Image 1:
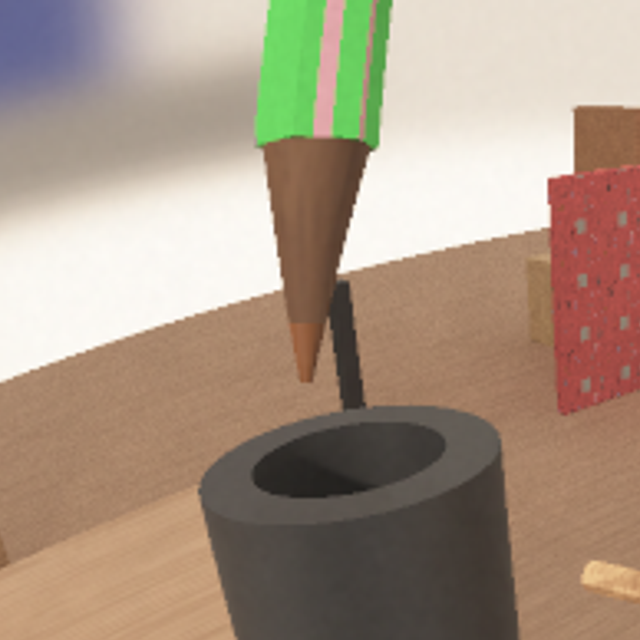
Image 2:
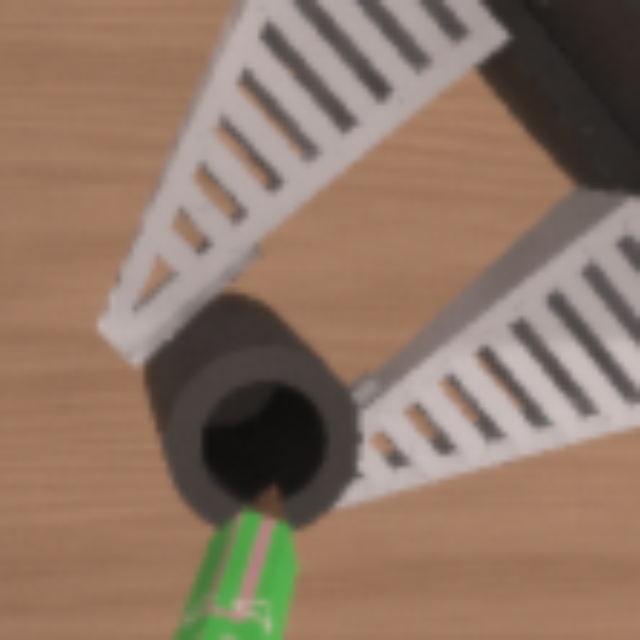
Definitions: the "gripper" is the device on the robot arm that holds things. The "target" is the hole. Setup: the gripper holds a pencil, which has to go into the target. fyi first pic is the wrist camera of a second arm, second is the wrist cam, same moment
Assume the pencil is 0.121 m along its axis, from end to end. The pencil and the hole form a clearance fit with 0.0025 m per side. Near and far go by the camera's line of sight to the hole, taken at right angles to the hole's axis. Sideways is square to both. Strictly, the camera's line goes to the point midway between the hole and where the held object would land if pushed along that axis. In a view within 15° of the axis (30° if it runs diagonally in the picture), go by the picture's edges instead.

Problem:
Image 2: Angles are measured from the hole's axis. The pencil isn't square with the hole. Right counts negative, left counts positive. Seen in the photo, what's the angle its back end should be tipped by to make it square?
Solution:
-14°
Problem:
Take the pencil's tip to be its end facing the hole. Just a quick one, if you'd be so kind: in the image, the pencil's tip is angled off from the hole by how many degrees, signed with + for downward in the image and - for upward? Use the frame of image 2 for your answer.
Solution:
-6°
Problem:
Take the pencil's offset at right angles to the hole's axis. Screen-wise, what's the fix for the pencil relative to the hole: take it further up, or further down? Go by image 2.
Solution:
Take it further up on the screen.
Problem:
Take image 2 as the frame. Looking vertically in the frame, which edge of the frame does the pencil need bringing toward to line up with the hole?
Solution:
The top edge
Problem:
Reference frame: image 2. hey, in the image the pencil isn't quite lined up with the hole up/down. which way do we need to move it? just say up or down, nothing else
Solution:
up
